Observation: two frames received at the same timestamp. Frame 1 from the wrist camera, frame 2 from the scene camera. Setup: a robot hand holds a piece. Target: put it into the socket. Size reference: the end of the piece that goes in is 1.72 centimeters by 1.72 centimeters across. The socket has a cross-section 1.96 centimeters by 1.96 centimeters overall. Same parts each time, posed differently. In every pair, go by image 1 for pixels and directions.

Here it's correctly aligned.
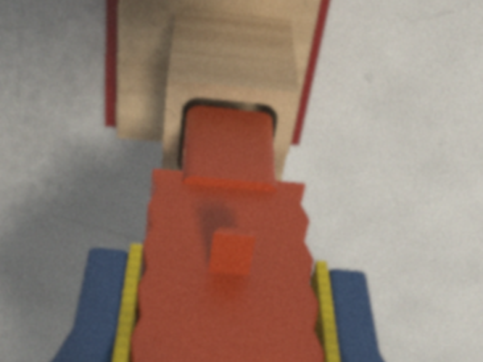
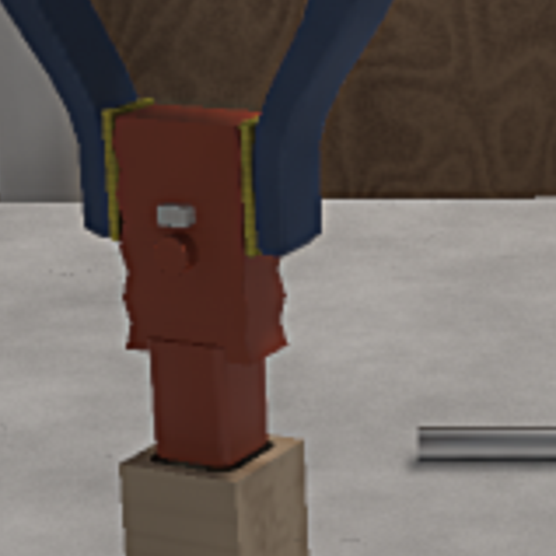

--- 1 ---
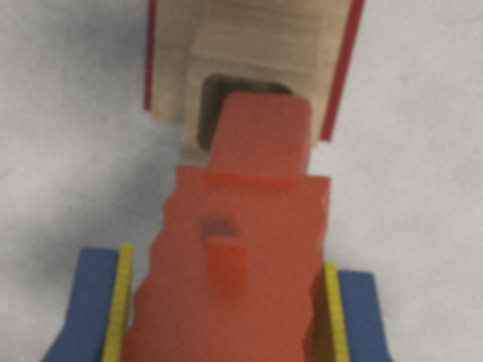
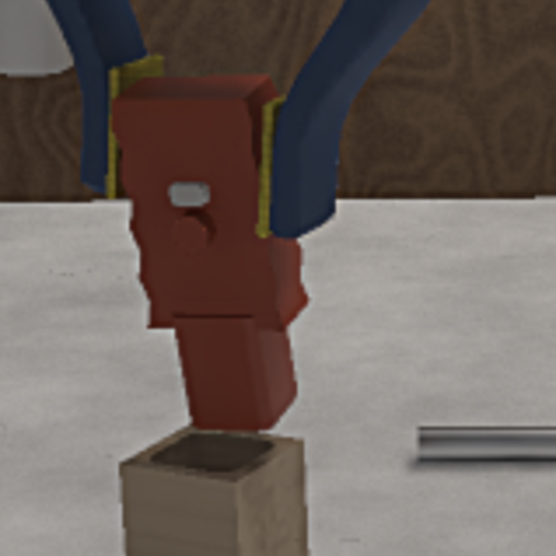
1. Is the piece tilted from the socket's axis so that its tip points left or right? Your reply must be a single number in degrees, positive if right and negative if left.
1
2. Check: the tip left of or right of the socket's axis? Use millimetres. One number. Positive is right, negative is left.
5
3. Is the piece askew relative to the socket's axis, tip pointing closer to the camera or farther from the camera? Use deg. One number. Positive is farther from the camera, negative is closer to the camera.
-9
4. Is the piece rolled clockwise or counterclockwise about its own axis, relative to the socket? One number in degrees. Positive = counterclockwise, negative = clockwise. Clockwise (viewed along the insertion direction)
8
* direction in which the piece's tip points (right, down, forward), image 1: [0.18, -0.75, 0.63]
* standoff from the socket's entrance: 8 mm

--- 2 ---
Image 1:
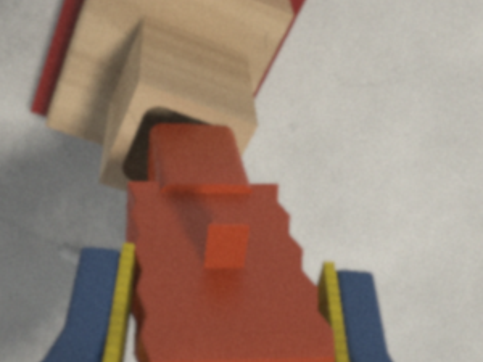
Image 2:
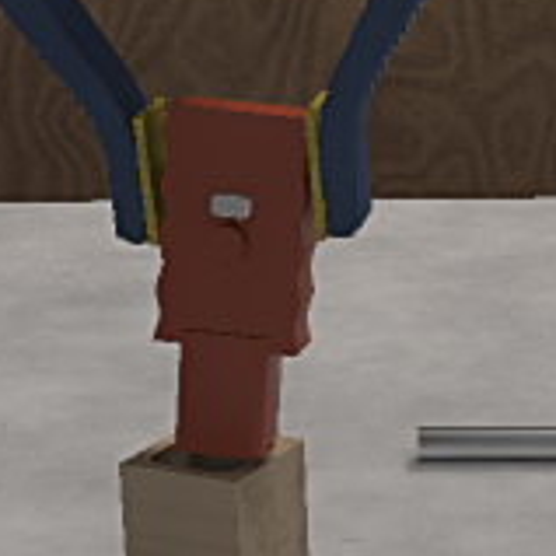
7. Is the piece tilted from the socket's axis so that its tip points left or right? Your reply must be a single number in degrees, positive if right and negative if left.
-6
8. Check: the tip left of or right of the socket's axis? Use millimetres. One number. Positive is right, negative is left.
3
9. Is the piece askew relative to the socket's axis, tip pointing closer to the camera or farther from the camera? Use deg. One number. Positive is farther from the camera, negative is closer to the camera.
4
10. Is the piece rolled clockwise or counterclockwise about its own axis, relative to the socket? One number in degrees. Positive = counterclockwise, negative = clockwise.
17
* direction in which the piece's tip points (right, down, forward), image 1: [-0.14, -0.61, 0.78]
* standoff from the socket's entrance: 2 mm

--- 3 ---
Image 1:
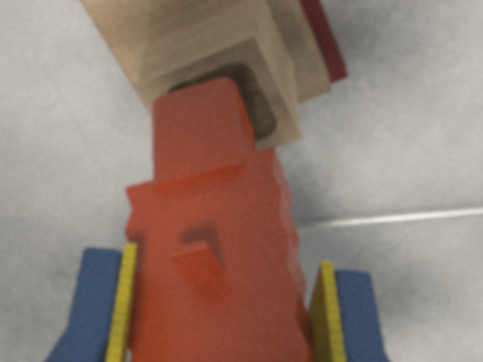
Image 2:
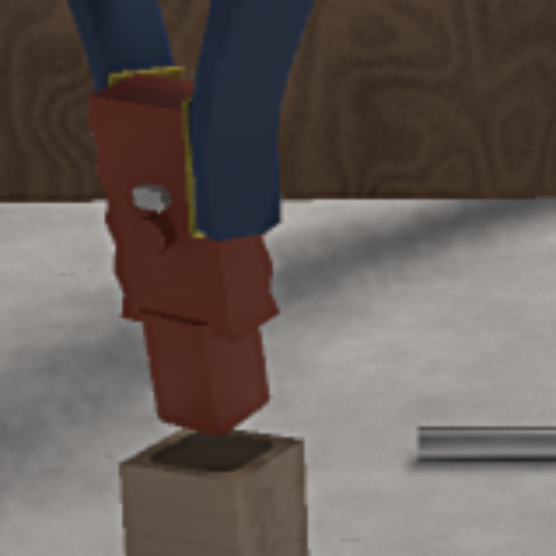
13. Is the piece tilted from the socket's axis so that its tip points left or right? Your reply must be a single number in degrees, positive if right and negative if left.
-5
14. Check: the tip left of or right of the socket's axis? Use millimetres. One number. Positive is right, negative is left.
-4
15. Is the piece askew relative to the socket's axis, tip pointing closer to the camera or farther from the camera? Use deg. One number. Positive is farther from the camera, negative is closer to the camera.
-9
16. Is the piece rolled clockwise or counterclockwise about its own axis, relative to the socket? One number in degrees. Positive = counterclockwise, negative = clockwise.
-7
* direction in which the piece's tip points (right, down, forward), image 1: [-0.07, -0.79, 0.61]
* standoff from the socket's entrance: 7 mm
